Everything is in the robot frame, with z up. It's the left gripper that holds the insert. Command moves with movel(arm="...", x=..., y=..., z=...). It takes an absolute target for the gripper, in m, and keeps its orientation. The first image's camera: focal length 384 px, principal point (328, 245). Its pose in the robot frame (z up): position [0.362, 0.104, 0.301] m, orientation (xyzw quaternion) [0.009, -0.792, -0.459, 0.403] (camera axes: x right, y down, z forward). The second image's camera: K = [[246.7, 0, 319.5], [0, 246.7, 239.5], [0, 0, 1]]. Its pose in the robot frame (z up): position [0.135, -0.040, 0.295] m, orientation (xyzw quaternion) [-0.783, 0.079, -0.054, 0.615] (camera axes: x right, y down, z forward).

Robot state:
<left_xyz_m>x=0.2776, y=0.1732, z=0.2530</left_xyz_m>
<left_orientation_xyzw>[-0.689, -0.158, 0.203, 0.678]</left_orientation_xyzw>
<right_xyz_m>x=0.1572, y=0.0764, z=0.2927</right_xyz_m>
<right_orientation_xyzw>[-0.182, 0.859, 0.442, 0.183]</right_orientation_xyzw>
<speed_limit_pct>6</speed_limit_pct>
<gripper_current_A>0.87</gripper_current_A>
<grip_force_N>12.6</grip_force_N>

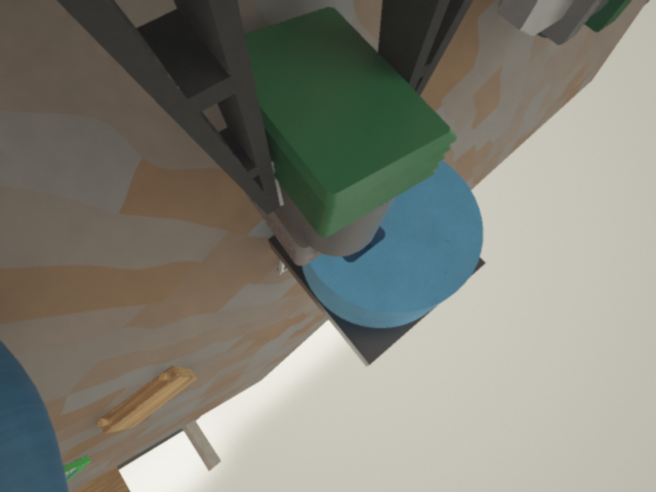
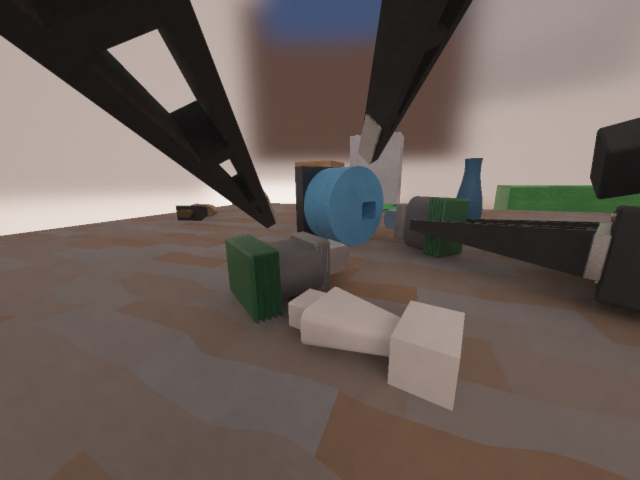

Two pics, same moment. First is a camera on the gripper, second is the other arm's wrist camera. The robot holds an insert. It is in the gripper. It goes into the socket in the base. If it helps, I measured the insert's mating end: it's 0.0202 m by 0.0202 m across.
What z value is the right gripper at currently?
0.2927 m
